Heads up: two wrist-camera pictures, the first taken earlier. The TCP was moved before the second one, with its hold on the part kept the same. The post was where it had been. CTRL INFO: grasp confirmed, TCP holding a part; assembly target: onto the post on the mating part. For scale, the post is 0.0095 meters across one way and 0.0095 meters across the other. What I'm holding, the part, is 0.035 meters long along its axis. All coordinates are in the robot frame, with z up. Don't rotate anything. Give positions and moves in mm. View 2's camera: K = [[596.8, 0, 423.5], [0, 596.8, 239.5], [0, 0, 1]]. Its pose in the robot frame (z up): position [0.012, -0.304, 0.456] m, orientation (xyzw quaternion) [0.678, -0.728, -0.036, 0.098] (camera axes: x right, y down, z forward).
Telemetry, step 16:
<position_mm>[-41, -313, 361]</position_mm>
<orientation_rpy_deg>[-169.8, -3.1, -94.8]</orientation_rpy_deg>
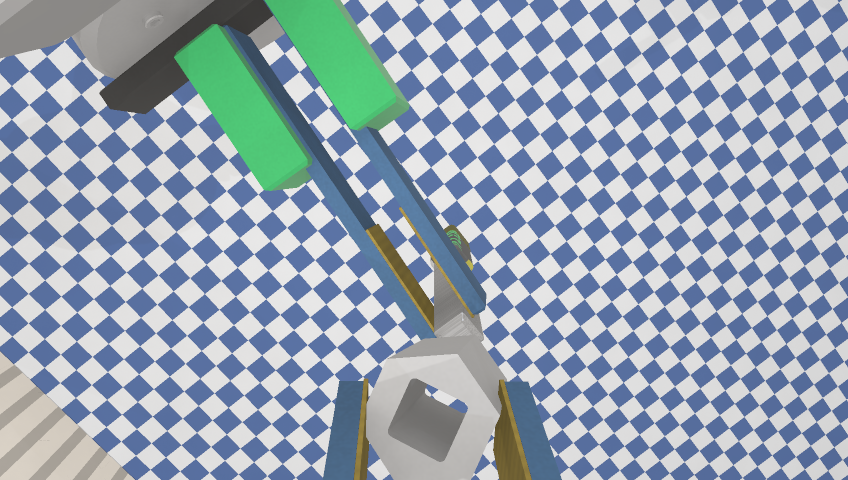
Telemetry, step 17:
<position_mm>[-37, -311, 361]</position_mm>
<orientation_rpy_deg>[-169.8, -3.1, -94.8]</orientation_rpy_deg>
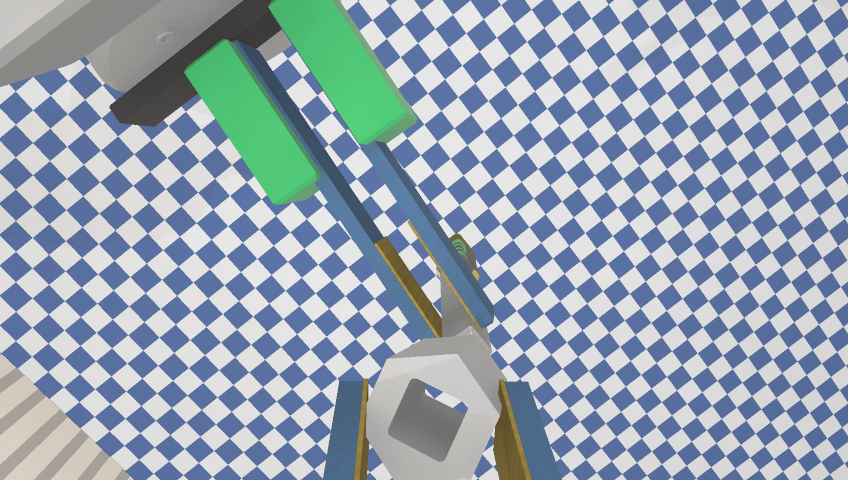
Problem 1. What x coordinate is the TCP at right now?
-37
